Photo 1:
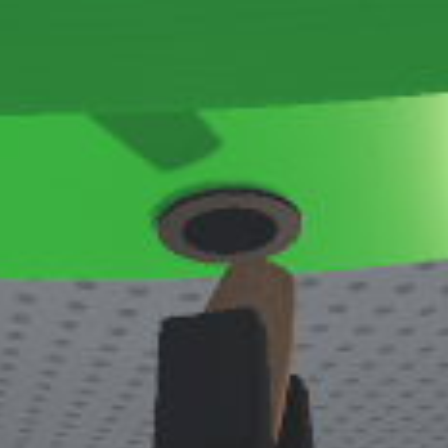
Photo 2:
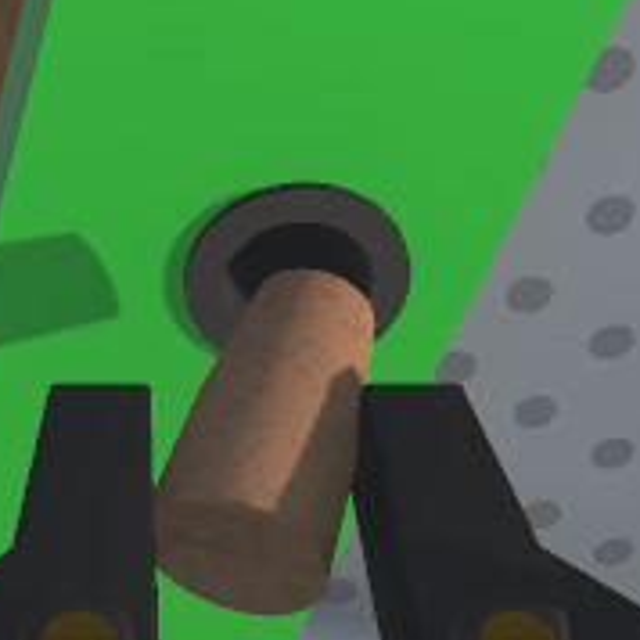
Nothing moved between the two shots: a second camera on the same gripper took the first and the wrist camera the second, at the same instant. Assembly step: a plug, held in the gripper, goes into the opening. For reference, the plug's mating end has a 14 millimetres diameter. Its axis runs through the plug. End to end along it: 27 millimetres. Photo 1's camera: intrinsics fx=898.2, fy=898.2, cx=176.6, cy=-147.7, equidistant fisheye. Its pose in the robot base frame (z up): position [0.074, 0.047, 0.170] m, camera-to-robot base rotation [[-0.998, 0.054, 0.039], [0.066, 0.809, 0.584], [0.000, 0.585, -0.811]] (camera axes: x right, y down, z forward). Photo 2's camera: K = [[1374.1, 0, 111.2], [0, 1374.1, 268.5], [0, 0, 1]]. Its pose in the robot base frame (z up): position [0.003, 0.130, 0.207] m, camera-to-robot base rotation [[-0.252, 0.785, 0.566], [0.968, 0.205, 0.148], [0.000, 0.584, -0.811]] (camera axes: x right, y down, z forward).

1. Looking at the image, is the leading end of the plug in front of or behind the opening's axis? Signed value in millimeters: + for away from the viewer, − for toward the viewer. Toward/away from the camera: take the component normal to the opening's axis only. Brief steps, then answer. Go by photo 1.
Photo 1: tip at (259, 284), opening at (229, 232)
Photo 2: tip at (314, 313), opening at (297, 284)
Let g be the gap along the axis, d the offset away from photo 1's camera, and s the offset to the right in photo 1
s ≈ 3.9 mm
In photo 1 it looks 7.9 mm out along the axis: 0.87 g + 0.5 d - 0.01 s = 7.9
In photo 2 it looks 1.0 mm across the axis (right is positive): 0.89 d + 0.45 s = 1.0
Solving: g = 9.6 mm, d = -0.8 mm
Answer: -0.8

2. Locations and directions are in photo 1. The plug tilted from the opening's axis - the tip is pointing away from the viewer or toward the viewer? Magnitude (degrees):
Away, 17 degrees

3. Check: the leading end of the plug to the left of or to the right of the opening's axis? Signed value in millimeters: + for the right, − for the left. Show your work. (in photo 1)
Tip at (259, 284), opening at (229, 232)
Gap along the axis ≈ 9.6 mm
Pushed straight in, it lands at (255, 227)
Its miss has a component of 26.0 px to the right
Scale that way ≈ 6.71 px/mm
Offset = 26.0 / 6.71 = 3.9 mm
Answer: 3.9

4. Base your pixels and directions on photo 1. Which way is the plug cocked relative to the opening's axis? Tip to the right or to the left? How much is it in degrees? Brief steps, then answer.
Tip at (259, 284)
10 mm back along its center line: (245, 335)
If it were straight, that would be at (262, 346)
The difference has a component of 17.4 px to the left
At about 7.4 px/mm, that's 17.4 / 7.4 = 2.4 mm
Its back end leans asin(2.4 / 10) = 14° that way, so its tip points to the right
Answer: Right, 14 degrees
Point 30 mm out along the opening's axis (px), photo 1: (237, 418)
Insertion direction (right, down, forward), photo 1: [0.00, -0.59, 0.81]
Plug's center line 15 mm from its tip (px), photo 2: (271, 441)
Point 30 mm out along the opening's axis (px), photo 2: (339, 513)
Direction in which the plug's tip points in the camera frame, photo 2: [0.33, -0.67, 0.66]
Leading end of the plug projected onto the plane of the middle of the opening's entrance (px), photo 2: (302, 250)

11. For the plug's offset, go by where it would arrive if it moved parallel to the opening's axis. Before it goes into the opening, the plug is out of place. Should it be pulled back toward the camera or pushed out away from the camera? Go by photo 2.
Pushed out

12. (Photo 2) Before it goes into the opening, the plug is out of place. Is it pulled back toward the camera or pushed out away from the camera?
Pulled back
